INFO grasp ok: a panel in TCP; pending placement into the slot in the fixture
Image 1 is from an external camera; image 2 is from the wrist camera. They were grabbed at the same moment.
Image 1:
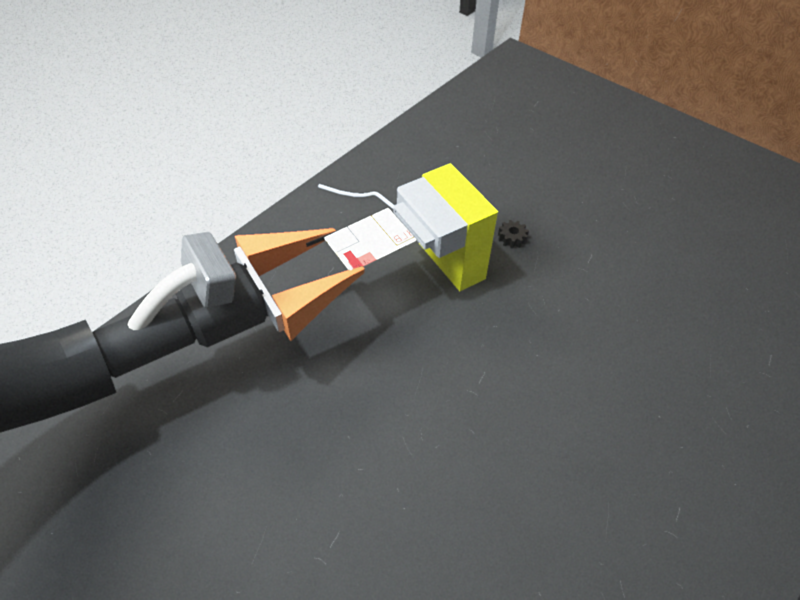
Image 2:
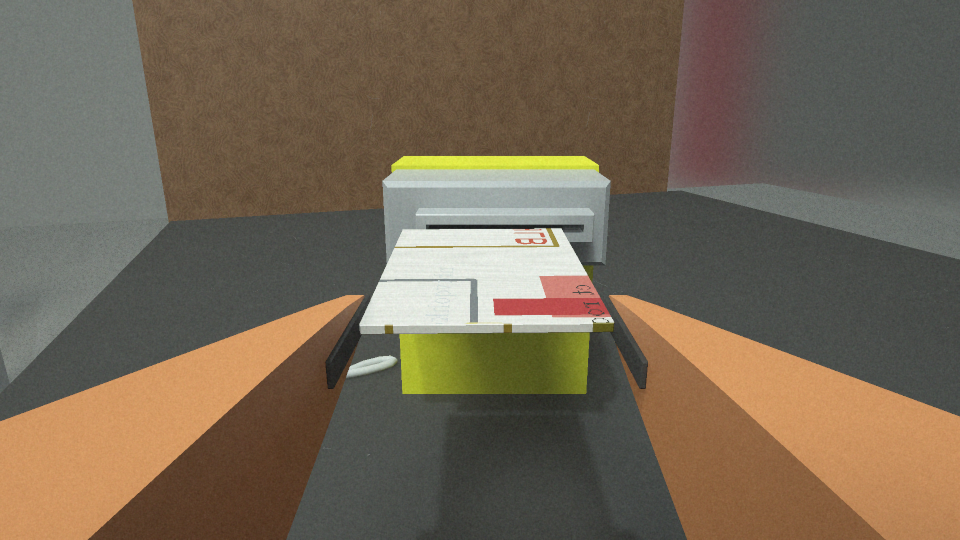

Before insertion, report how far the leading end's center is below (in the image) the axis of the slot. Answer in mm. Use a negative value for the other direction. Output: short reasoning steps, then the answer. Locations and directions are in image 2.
Leading end at [482, 232], slot at [504, 228]
Gap along the axis ≈ 3.1 mm
Pushed straight in, it lands at [482, 229]
Its miss has a component of 0.9 px down in the image
Scale that way ≈ 3.11 px/mm
Offset = 0.9 / 3.11 = 0.3 mm
So: 0.3
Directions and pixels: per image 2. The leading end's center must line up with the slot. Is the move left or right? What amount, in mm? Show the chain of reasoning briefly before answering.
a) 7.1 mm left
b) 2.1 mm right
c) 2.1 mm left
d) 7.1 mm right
Leading end at [482, 232], slot at [504, 228]
Gap along the axis ≈ 3.1 mm
Pushed straight in, it lands at [482, 229]
Its miss has a component of 22.5 px left
Scale that way ≈ 3.19 px/mm
Offset = 22.5 / 3.19 = 7.1 mm
So: d
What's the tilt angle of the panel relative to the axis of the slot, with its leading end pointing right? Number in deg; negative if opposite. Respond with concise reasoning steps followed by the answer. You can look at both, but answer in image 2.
Leading end at [482, 232]
50 mm back along its center line: [485, 291]
If it were straight, that would be at [480, 284]
The difference has a component of 4.8 px right
At about 4.48 px/mm, that's 4.8 / 4.48 = 1.1 mm
Its back end leans asin(1.1 / 50) = 1° that way, so its leading end points left
So: -1
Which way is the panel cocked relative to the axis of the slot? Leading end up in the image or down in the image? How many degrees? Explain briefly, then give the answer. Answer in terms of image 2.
Leading end at [482, 232]
50 mm back along its center line: [485, 291]
If it were straight, that would be at [480, 284]
The difference has a component of 7.2 px down in the image
At about 4.23 px/mm, that's 7.2 / 4.23 = 1.7 mm
Its back end leans asin(1.7 / 50) = 2° that way, so its leading end points up in the image
So: Up, 2 degrees
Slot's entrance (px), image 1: [408, 227]
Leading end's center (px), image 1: [402, 224]
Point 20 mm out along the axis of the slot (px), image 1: [390, 235]
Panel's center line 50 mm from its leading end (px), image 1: [355, 246]
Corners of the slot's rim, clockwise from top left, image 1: [395, 210], [423, 243], [423, 245], [395, 212]
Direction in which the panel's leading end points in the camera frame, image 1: [0.84, -0.44, 0.32]
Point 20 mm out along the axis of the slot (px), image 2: [507, 245]
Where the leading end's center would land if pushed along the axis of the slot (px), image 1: [404, 223]
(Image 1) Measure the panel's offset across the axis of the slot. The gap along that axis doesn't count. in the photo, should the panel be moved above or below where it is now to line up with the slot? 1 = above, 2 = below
2
